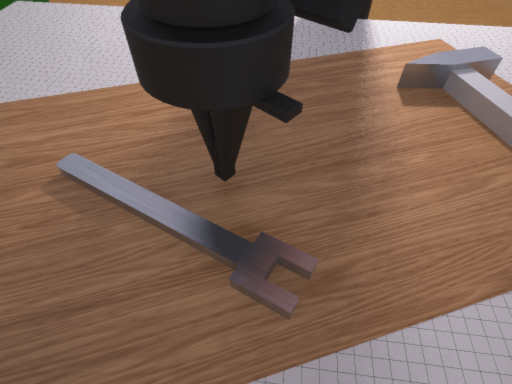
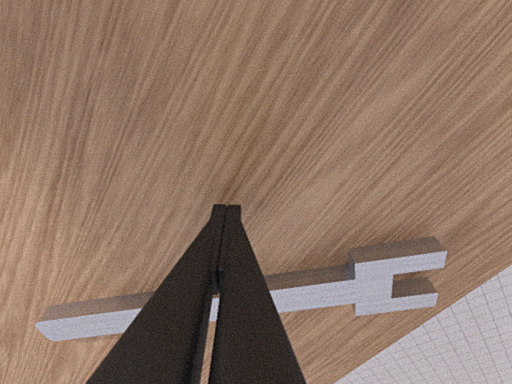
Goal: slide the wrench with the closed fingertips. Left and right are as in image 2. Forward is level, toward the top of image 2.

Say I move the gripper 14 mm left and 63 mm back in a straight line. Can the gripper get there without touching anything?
No
